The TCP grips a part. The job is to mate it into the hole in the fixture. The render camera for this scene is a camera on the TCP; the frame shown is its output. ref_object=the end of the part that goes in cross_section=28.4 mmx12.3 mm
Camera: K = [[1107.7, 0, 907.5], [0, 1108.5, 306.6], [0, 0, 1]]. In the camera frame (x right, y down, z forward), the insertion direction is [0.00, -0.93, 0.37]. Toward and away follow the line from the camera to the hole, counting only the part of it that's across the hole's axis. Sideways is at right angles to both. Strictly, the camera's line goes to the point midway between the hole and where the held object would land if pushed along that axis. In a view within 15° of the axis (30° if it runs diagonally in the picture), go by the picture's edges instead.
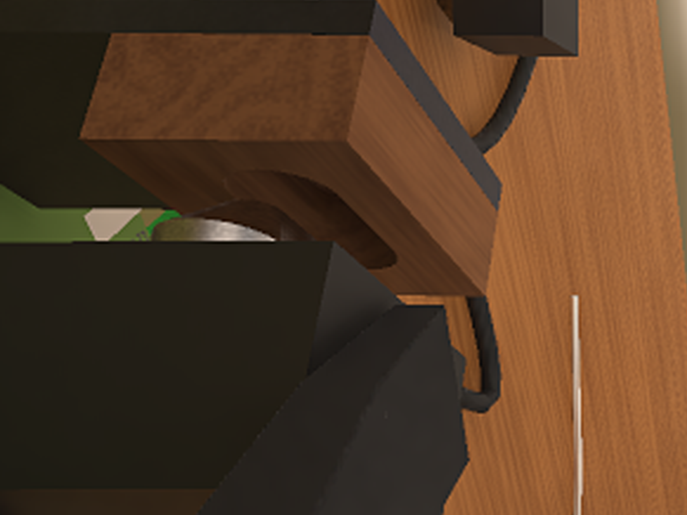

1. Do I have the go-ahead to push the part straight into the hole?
No. Shift the part 0.0043 m right and 0.0113 m farther from the camera. Then slide it straight in.

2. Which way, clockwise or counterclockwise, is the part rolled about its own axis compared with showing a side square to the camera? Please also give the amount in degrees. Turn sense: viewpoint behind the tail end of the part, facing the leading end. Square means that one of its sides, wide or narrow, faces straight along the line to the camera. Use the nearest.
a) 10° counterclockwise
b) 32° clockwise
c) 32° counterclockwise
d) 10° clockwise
c
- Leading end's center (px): (274, 225)
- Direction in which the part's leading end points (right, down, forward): [0.00, -0.93, 0.37]
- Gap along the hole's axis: 0.0059 m
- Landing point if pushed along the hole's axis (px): (285, 179)
